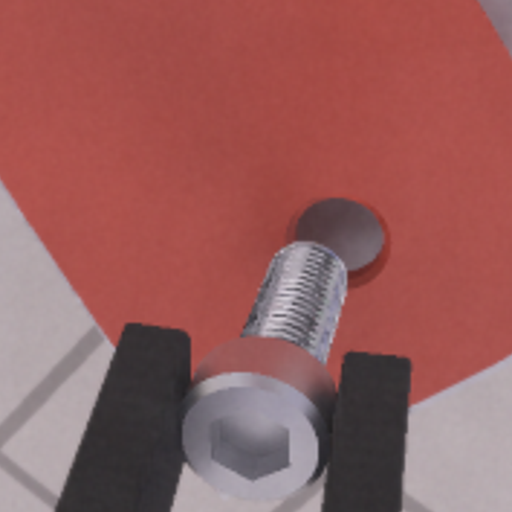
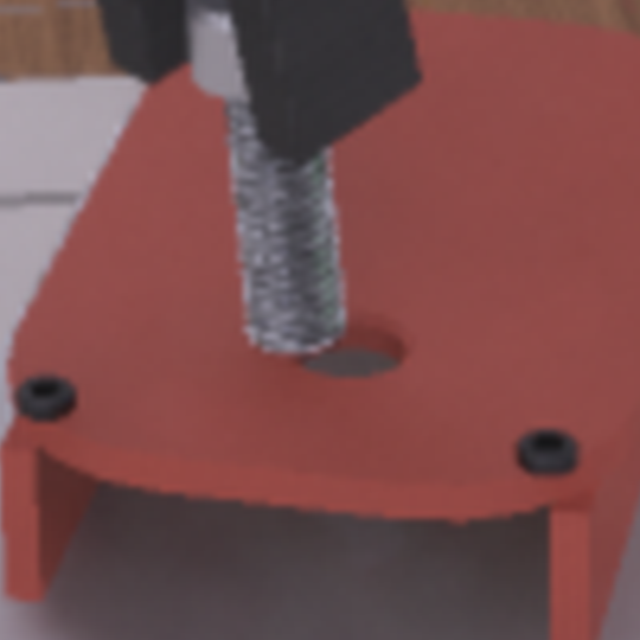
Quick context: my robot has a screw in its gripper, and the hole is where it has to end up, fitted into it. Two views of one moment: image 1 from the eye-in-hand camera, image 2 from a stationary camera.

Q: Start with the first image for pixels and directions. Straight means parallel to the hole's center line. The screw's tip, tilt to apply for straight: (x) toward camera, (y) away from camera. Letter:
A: y
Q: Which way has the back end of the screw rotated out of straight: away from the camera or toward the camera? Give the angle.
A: Away from the camera, 3°
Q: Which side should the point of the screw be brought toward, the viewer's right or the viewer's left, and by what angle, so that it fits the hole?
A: The viewer's left, 3°
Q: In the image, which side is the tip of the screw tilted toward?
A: Right
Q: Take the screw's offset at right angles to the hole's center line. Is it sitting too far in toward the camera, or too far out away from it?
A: Too far out away from it
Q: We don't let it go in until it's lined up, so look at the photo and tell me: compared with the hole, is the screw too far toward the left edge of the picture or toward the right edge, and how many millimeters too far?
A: Toward the left edge, 2.1 mm
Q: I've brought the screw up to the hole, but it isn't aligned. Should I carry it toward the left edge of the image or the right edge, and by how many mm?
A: The right edge, 2.1 mm
